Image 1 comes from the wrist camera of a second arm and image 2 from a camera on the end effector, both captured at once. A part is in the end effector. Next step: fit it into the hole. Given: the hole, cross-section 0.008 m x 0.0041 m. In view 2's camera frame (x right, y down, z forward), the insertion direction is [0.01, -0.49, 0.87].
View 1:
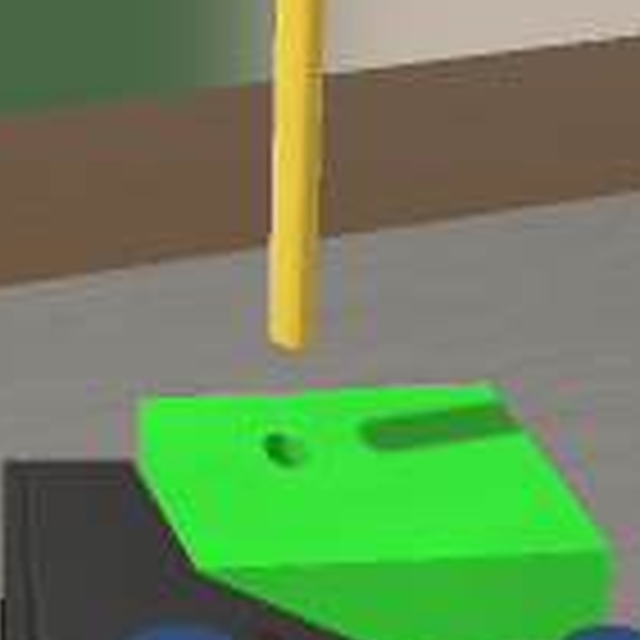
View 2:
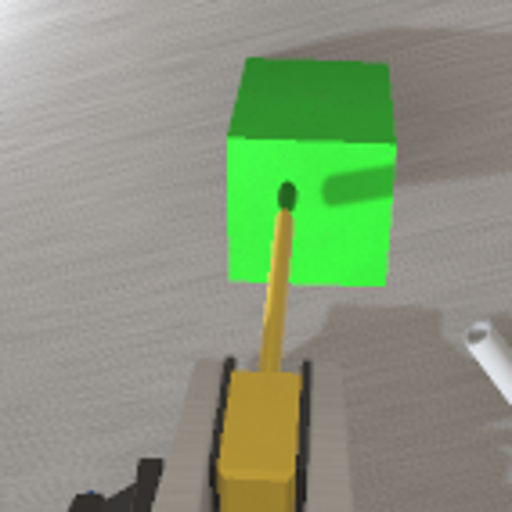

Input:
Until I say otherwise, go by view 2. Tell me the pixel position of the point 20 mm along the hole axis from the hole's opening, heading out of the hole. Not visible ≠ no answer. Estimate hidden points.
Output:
[282, 247]
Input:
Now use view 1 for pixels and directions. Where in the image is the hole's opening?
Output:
[287, 449]
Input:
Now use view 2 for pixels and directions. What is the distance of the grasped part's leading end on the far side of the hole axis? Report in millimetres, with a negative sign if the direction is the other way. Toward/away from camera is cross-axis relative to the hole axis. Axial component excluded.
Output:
0.1
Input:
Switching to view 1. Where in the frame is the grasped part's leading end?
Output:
[290, 336]
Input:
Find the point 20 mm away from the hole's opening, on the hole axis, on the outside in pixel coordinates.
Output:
[294, 240]
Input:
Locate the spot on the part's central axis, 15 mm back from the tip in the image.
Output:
[295, 170]
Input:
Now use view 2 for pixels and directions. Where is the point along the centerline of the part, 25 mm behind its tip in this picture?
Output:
[277, 295]
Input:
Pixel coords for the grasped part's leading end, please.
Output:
[284, 225]
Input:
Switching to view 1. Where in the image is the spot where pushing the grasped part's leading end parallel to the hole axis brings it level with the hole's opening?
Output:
[287, 449]
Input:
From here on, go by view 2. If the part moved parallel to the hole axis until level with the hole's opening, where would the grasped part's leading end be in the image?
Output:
[287, 198]
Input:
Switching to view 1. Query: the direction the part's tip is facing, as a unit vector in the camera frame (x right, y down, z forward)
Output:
[0.06, 0.90, 0.44]
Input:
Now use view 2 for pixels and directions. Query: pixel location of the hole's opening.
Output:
[287, 197]
